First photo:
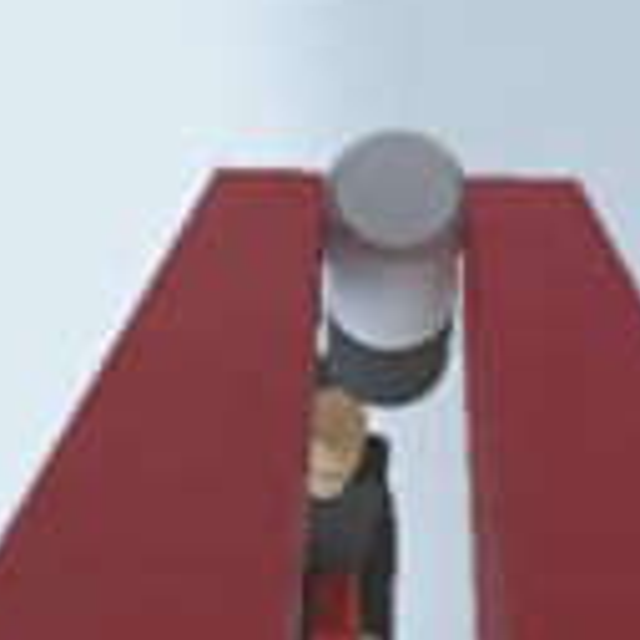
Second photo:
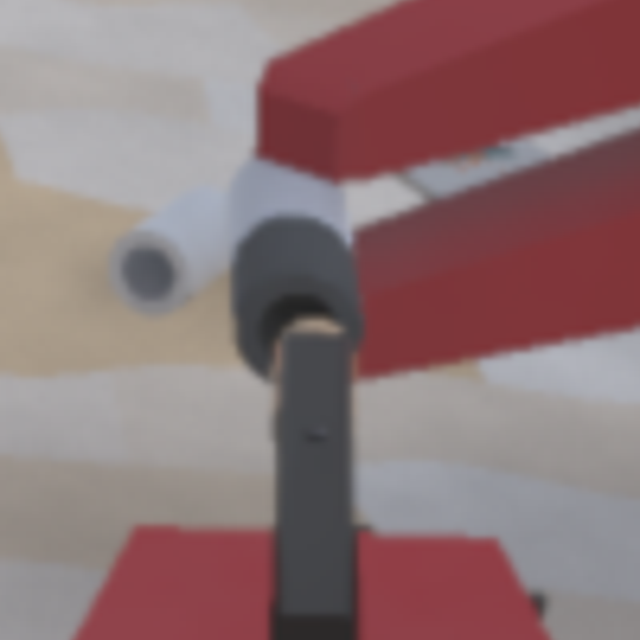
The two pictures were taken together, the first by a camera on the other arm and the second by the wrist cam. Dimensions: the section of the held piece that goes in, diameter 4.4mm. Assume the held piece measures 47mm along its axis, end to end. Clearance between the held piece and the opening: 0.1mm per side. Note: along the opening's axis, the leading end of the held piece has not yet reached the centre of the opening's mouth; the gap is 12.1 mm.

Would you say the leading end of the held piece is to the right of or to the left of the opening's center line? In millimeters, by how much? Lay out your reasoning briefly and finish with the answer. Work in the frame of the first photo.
Leading end at (336,418), opening at (387,351)
Gap along the axis ≈ 12.1 mm
Pushed straight in, it lands at (336,354)
Its miss has a component of 50.6 px to the left
Scale that way ≈ 16.09 px/mm
Offset = 50.6 / 16.09 = 3.1 mm
Final answer: left, 3.1 mm
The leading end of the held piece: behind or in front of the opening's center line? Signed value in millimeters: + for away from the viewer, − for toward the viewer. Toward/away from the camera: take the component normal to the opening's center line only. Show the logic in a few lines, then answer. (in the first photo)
The first photo: leading end at (336,418), opening at (387,351)
The second photo: leading end at (314,357), opening at (298,331)
Let g be the gap along the axis, d the offset away from the first photo's camera, and s the offset to the right in the first photo
s ≈ -3.1 mm
In the first photo it looks 4.7 mm out along the axis: 0.35 g - 0.93 d - 0.03 s = 4.7
In the second photo it looks 0.7 mm across the axis (right is positive): -0.99 d - 0.13 s = 0.7
Solving: g = 12.4 mm, d = -0.3 mm
Final answer: -0.3
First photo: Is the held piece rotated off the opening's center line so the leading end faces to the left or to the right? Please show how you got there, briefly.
Leading end at (336,418)
30 mm back along its center line: (312,529)
If it were straight, that would be at (335,547)
The difference has a component of 24.5 px to the left
At about 12.86 px/mm, that's 24.5 / 12.86 = 1.9 mm
Its back end leans asin(1.9 / 30) = 4° that way, so its leading end points to the right
Final answer: right
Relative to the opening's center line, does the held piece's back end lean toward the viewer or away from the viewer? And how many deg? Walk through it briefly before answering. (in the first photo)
Leading end at (336,418)
30 mm back along its center line: (312,529)
If it were straight, that would be at (335,547)
The difference has a component of 16.9 px away from the viewer
At about 12.61 px/mm, that's 16.9 / 12.61 = 1.3 mm
Its back end leans asin(1.3 / 30) = 2° that way, so its leading end points toward the viewer
Final answer: away, 2°
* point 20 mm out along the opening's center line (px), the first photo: (381,454)
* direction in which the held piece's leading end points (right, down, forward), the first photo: [0.07, -0.39, -0.92]
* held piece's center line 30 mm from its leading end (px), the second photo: (312,557)
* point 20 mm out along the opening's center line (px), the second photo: (312,467)
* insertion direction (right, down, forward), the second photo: [0.00, -0.41, 0.91]
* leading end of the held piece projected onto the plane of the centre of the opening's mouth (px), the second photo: (305,280)
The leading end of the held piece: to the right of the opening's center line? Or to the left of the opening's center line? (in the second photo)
right
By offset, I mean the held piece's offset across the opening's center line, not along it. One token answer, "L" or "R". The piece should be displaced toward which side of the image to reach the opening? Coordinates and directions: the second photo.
L
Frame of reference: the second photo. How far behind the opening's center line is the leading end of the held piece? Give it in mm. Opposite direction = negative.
-3.1
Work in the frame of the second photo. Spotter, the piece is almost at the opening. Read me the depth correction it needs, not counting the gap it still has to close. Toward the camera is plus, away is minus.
-3.1 mm
